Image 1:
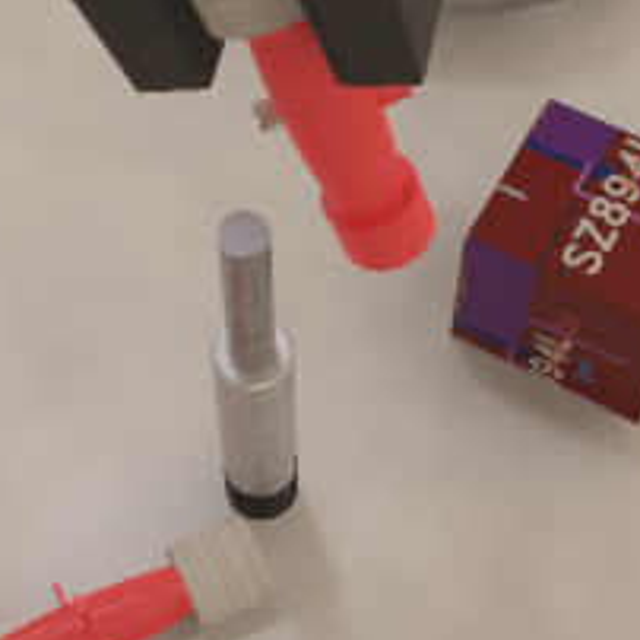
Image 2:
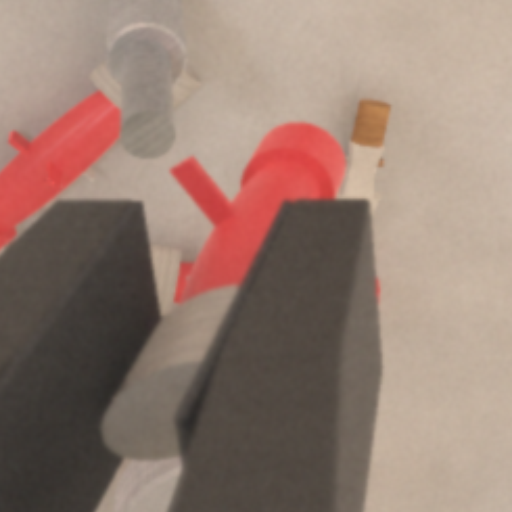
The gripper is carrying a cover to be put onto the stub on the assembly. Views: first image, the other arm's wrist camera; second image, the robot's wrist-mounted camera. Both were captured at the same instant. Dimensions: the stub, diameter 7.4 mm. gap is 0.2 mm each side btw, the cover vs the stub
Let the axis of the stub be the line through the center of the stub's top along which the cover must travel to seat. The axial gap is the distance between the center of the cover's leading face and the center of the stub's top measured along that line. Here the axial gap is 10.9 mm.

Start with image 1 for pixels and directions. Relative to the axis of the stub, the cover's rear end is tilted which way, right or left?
Left
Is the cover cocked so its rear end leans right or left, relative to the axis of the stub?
Left
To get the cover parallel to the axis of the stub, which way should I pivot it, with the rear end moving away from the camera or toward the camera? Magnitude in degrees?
4 deg toward
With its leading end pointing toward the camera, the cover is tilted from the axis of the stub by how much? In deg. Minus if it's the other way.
4
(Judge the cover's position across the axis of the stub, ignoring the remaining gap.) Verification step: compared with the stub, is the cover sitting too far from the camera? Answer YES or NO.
NO
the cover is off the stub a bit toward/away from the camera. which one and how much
toward, 6.5 mm
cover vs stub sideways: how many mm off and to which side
18.9 mm, right
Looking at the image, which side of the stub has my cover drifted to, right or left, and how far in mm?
Right, 18.9 mm
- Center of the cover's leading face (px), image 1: (388, 231)
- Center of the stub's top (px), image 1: (243, 233)
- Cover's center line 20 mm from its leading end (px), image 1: (343, 135)
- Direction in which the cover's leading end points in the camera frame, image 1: [0.32, 0.51, 0.80]
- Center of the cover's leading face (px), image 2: (301, 161)
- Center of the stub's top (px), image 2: (147, 135)
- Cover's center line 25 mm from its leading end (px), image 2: (258, 246)
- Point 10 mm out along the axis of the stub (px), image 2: (148, 162)
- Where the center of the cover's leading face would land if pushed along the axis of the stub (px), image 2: (293, 133)
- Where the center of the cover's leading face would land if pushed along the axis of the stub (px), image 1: (385, 275)
